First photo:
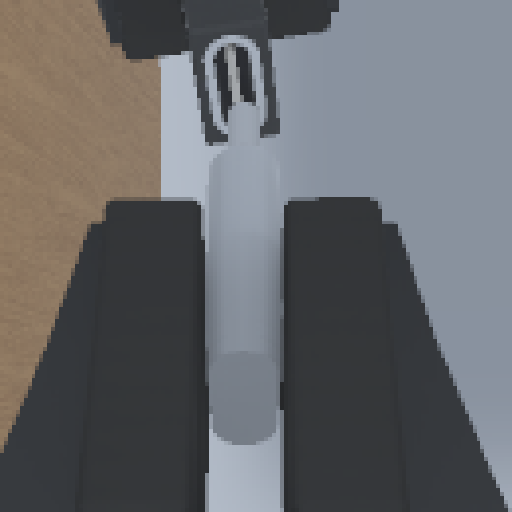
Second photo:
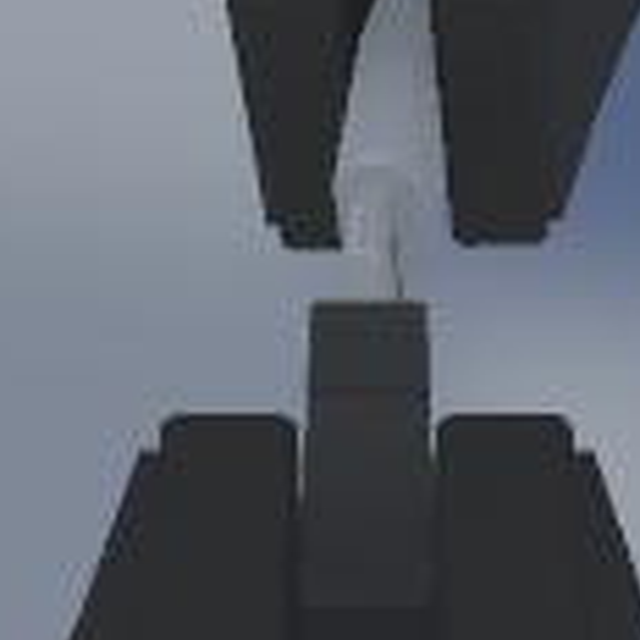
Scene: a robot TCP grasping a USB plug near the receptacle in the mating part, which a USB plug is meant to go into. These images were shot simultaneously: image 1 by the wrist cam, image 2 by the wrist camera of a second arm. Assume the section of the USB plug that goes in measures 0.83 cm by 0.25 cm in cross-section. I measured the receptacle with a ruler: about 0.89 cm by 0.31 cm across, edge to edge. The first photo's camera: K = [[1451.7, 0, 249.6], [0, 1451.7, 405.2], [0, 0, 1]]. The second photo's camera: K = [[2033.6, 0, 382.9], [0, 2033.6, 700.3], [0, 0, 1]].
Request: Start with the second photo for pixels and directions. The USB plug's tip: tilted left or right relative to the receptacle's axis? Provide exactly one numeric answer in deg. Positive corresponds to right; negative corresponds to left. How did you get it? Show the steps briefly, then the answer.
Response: Tip at (370,306)
20 mm back along its center line: (401,110)
If it were straight, that would be at (371,124)
The difference has a component of 29.6 px right
At about 14.94 px/mm, that's 29.6 / 14.94 = 2.0 mm
Its rear end leans asin(2.0 / 20) = 6° that way, so its tip points left
Answer: -6

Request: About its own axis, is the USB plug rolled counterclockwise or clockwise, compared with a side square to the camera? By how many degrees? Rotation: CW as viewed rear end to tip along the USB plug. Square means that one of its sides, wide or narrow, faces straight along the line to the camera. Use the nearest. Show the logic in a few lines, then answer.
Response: Across its tip, its midline runs from (349,306) to (390,305)
Square to the camera, that would run from (349,302) to (390,309)
So it's rolled about 13° clockwise
Answer: 13° clockwise

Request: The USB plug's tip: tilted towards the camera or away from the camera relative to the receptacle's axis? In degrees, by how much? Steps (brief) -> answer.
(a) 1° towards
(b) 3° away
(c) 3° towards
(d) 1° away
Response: Tip at (370,306)
20 mm back along its center line: (401,110)
If it were straight, that would be at (371,124)
The difference has a component of 14.9 px towards the camera
At about 13.21 px/mm, that's 14.9 / 13.21 = 1.1 mm
Its rear end leans asin(1.1 / 20) = 3° that way, so its tip points away from the camera
Answer: b

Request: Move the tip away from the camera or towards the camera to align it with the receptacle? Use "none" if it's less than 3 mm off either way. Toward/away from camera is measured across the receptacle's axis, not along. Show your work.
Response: The second photo: tip at (370,306), receptacle at (369,384)
The first photo: tip at (244,142), receptacle at (235,86)
Let g be the gap along the axis, d the offset away from the second photo's camera, and s the offset to the right in the second photo
s ≈ 0.0 mm
In the second photo it looks 4.7 mm out along the axis: 0.63 g - 0.78 d = 4.7
In the first photo it looks 4.5 mm out along the axis: 0.62 g + 0.78 d = 4.5
Solving: g = 7.4 mm, d = -0.1 mm
Answer: none
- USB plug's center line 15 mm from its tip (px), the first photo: (244,267)
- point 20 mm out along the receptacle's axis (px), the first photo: (261,252)
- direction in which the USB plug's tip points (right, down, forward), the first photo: [0.00, -0.74, 0.67]
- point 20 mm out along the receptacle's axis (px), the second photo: (370,188)
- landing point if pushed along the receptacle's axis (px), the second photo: (369,383)
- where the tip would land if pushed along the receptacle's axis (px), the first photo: (235,85)
